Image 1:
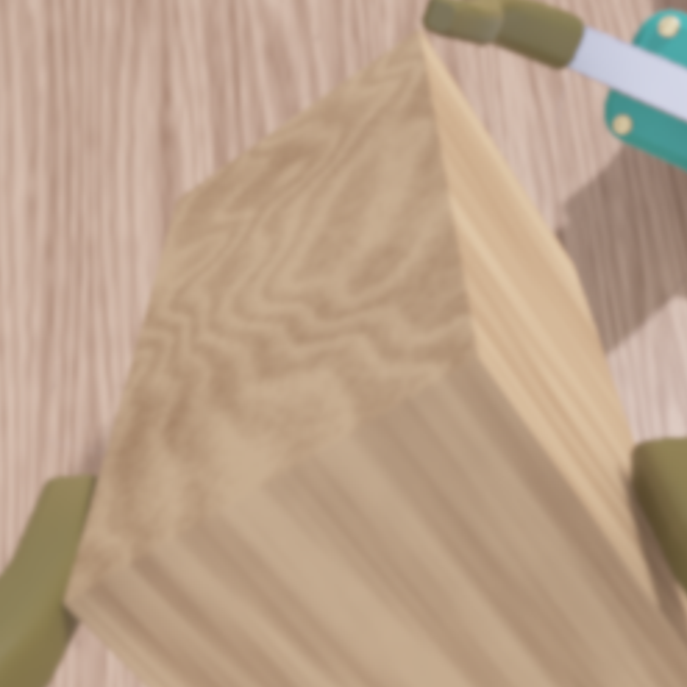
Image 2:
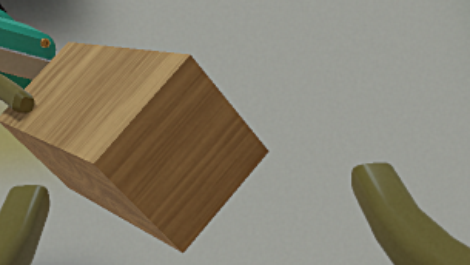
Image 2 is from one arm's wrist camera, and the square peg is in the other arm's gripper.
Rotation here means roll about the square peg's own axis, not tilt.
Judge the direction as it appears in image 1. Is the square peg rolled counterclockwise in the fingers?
yes

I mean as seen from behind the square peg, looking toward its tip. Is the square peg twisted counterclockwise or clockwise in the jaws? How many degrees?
counterclockwise, 31 degrees
